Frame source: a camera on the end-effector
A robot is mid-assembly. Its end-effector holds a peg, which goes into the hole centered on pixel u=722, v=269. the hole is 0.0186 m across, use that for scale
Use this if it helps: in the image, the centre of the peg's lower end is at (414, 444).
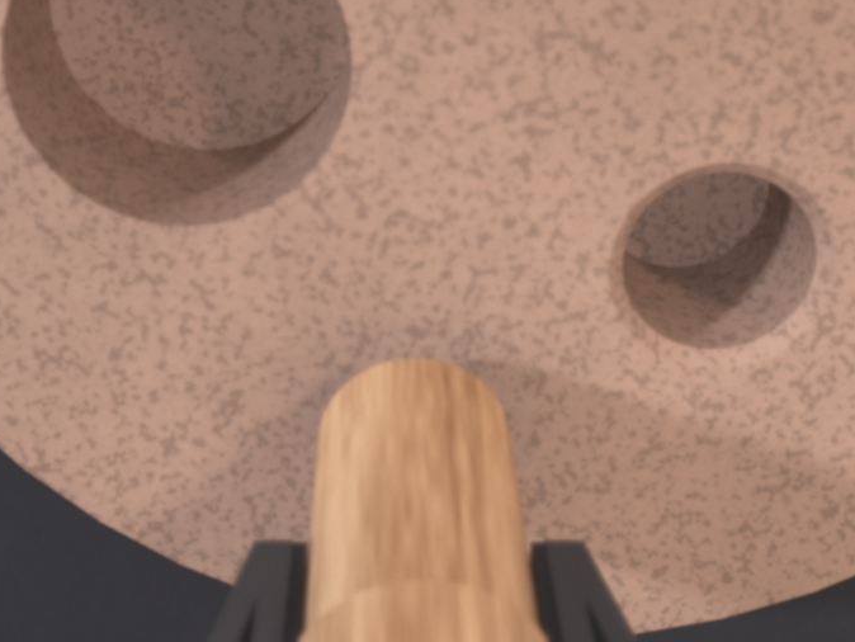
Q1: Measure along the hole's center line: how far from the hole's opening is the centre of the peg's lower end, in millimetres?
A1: 5.2 mm
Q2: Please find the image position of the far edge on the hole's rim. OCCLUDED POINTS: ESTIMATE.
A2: (739, 353)
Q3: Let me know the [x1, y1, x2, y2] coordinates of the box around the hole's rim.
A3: [624, 177, 820, 356]
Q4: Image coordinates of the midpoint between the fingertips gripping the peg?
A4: (418, 576)
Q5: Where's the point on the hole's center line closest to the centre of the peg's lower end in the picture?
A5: (734, 292)
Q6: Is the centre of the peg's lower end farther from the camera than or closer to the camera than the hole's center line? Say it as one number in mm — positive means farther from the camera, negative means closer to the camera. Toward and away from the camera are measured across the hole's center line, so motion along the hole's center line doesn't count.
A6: 8.2
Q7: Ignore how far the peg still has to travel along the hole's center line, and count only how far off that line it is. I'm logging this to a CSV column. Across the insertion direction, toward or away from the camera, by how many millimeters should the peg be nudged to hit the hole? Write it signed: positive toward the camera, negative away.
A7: 8.2
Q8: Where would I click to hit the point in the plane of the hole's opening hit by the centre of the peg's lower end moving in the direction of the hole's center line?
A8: (413, 416)
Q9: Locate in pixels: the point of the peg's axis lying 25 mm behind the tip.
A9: (419, 607)
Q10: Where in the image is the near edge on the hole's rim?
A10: (705, 180)
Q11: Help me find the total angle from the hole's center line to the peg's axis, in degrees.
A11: 0°
